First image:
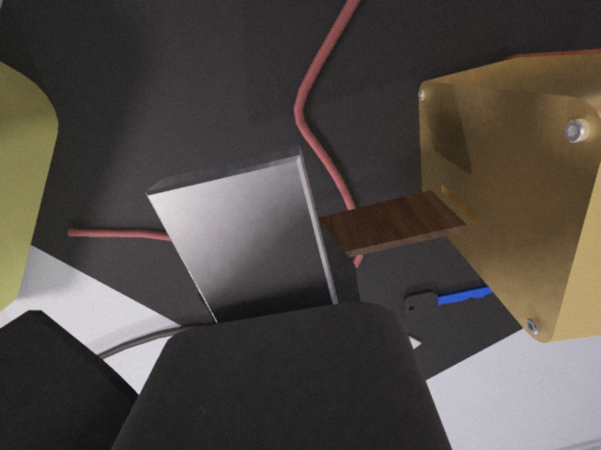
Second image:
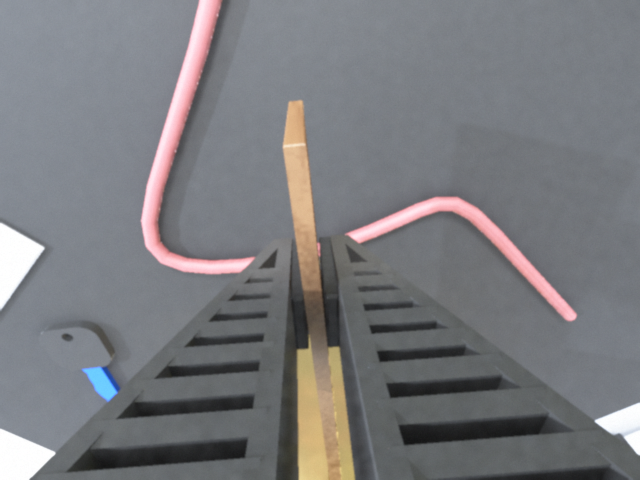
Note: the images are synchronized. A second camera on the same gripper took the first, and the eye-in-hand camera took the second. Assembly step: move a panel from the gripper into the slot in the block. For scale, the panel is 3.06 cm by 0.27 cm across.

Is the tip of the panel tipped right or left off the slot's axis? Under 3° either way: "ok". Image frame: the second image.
ok
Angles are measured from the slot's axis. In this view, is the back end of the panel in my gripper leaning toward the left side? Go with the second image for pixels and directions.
Yes
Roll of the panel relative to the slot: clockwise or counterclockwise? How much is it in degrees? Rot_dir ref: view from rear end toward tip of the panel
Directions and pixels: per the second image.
0.0°
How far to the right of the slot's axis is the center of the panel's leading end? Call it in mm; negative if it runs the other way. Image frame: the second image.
0
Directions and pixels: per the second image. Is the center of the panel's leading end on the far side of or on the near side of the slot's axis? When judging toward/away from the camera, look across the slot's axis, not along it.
near side
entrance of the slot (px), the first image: (459, 203)
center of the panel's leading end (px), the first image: (447, 208)
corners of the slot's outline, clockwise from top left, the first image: (441, 184), (481, 218), (480, 227), (441, 192)
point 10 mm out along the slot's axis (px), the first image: (432, 209)
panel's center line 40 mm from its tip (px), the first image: (343, 232)
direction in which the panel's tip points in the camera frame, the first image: [0.96, -0.24, -0.14]
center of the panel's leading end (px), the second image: (331, 430)
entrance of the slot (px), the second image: (331, 435)
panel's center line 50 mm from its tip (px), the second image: (315, 292)
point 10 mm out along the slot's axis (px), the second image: (330, 415)
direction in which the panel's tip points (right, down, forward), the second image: [0.08, 0.85, 0.51]
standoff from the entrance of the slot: 5 mm
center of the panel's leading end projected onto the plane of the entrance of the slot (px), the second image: (332, 440)
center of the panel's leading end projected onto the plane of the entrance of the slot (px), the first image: (460, 205)
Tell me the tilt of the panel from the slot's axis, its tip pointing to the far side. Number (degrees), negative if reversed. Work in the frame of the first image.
-1.2
